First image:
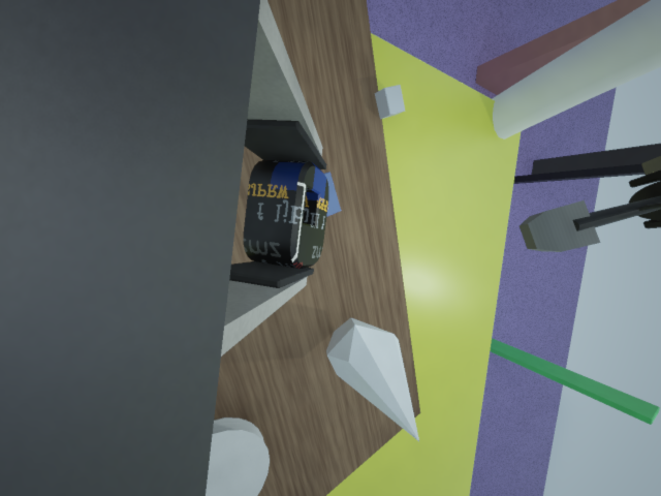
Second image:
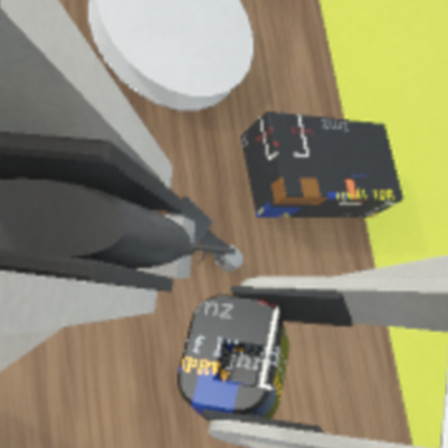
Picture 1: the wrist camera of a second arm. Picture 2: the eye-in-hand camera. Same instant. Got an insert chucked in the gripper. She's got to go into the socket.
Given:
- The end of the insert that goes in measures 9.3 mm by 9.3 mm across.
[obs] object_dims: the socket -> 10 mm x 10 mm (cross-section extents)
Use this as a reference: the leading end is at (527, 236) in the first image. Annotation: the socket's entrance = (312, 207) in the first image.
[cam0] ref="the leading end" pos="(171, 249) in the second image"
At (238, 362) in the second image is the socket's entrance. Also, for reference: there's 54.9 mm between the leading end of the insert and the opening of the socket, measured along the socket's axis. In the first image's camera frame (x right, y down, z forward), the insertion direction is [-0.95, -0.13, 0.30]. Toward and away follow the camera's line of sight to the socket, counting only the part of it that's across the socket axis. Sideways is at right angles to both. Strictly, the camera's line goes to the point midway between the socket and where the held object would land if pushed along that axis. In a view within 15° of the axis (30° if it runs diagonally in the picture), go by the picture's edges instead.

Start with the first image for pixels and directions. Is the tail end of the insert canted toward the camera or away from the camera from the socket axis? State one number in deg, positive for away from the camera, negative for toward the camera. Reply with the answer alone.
0

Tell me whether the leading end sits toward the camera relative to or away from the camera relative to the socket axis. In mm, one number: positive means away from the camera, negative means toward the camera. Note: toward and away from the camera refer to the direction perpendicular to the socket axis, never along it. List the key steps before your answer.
The first image: leading end at (527, 236), socket at (312, 207)
The second image: leading end at (171, 249), socket at (238, 362)
Let g be the gap along the axis, d the offset away from the first image's camera, and s the offset downward in the first image
s ≈ 2.5 mm
In the first image it looks 51.3 mm out along the axis: 0.92 g + 0.38 d - 0.01 s = 51.3
In the second image it looks 0.2 mm across the axis (right is positive): -0.82 d + 0.58 s = 0.2
Solving: g = 55.2 mm, d = 1.5 mm
=> 1.5

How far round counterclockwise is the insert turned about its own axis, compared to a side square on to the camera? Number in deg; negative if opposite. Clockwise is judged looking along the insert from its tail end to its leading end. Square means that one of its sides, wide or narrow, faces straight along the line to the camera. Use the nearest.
3

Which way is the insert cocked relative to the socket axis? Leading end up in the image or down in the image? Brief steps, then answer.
Leading end at (527, 236)
20 mm back along its center line: (636, 208)
If it were straight, that would be at (637, 247)
The difference has a component of 39.2 px up in the image
At about 4.83 px/mm, that's 39.2 / 4.83 = 8.1 mm
Its tail end leans asin(8.1 / 20) = 24° that way, so its leading end points down in the image
=> Down

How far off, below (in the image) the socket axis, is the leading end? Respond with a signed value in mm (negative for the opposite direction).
2.5

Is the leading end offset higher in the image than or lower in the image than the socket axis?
Lower
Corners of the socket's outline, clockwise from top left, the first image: (307, 186), (320, 194), (316, 226), (303, 222)
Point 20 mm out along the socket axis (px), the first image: (380, 213)
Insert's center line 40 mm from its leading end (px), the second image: (58, 223)
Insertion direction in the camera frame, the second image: [0.24, 0.37, 0.90]
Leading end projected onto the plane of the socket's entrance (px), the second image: (233, 352)
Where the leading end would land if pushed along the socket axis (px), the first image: (313, 216)
